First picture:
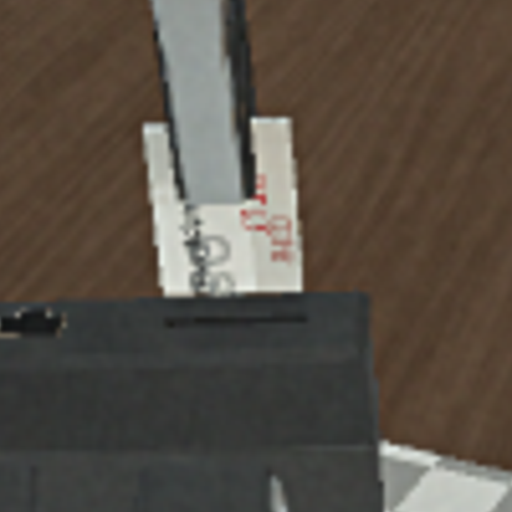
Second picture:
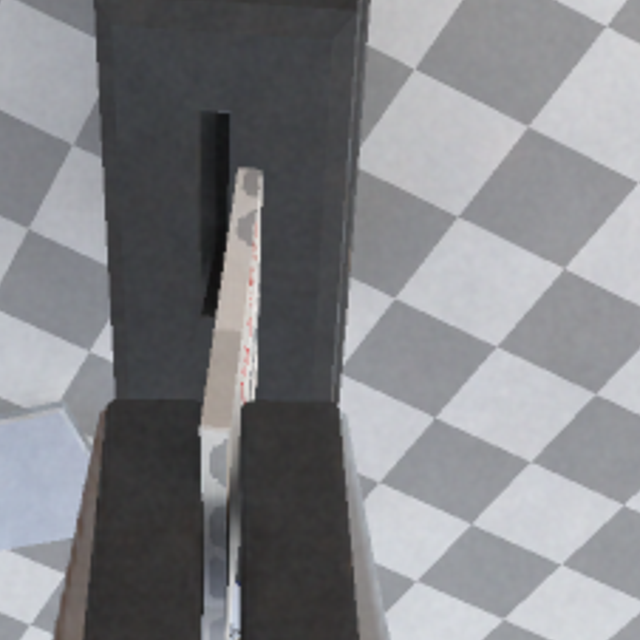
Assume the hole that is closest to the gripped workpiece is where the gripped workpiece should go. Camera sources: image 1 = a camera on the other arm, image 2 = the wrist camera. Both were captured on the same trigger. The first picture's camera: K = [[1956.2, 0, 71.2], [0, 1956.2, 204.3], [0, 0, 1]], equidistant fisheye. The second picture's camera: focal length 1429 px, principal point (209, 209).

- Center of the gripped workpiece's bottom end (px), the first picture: (233, 290)
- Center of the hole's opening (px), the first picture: (237, 319)
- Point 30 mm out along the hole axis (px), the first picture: (222, 164)
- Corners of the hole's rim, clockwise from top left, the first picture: (169, 318), (308, 313), (307, 321), (167, 325)
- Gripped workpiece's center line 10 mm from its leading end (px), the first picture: (228, 240)
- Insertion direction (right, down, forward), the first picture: [0.12, 0.90, 0.42]
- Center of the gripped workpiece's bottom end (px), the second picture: (248, 275)
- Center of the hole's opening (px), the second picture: (213, 221)
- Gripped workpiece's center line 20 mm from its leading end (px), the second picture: (229, 429)
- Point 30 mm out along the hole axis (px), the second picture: (164, 443)
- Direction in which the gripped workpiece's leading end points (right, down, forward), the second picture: [0.10, -0.59, 0.80]
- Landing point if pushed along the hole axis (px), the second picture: (257, 223)
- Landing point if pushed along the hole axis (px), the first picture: (237, 331)

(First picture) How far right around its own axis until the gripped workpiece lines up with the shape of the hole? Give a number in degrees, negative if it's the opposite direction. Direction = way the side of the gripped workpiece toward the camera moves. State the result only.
0

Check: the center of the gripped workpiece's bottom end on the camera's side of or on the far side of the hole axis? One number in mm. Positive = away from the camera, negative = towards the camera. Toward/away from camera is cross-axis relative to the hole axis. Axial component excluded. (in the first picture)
-4.3

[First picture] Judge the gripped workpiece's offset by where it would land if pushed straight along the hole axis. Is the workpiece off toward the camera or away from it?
toward

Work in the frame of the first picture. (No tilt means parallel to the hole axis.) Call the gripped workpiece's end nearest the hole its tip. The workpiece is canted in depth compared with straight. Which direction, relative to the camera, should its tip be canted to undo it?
Toward the camera

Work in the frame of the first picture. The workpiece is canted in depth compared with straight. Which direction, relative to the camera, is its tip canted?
Away from the camera

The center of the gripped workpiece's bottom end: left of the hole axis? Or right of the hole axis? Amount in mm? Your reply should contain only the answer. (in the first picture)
0.3 mm left

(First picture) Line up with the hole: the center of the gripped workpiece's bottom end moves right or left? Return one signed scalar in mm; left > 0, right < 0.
-0.3

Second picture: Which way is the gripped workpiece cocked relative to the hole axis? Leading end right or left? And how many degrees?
2 deg left
